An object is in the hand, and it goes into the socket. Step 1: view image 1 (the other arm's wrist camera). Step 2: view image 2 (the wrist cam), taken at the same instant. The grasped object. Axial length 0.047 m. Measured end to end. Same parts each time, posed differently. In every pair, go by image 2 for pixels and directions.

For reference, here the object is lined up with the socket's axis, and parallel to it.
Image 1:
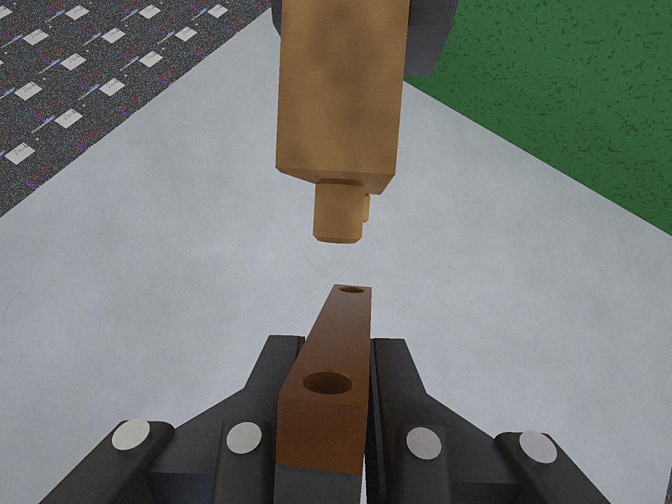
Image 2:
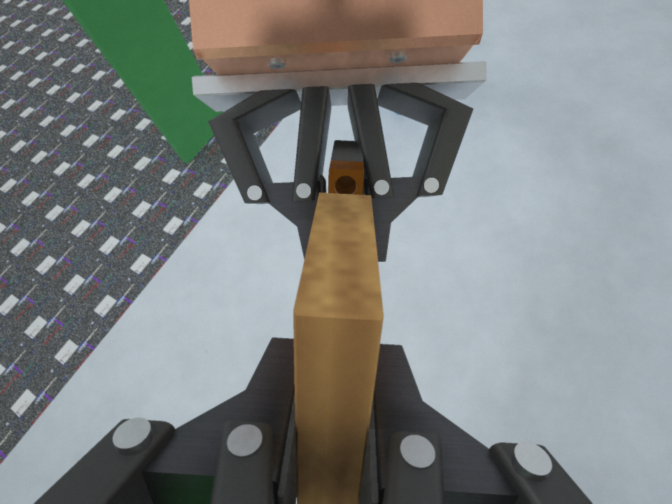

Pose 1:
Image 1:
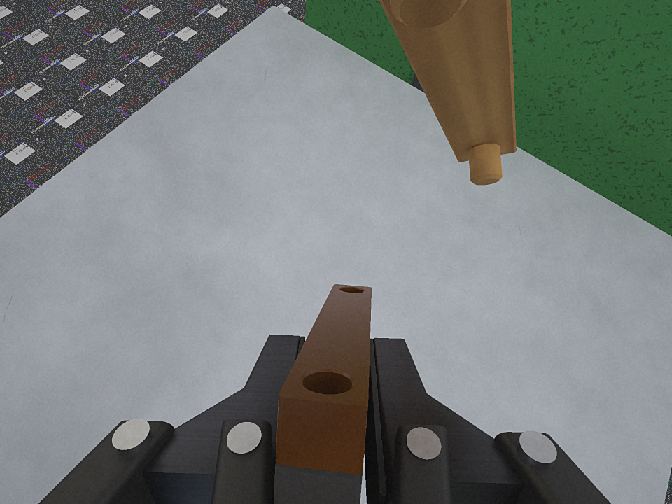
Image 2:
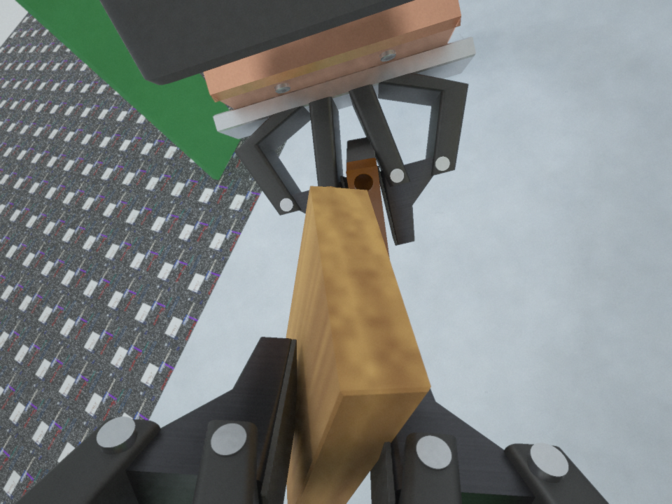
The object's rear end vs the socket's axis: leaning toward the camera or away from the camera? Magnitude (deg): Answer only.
away, 12°
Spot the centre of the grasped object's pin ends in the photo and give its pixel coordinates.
(312, 271)
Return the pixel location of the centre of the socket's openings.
(374, 248)
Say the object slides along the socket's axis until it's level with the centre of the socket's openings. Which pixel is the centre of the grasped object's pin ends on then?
(320, 217)
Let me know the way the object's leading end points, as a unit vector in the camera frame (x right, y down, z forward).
[-0.13, -0.70, 0.71]
